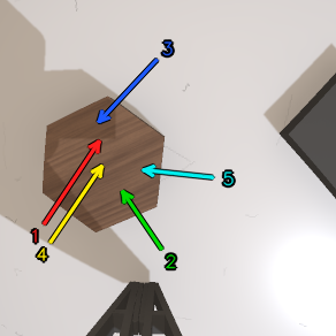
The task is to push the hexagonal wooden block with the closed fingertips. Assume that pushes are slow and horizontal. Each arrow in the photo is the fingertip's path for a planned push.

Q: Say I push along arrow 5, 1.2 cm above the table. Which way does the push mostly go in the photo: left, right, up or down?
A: left

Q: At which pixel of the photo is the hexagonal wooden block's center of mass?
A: (104, 163)

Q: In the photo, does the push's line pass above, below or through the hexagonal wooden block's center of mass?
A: Through it

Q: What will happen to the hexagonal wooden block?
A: It slides along with almost no turn.
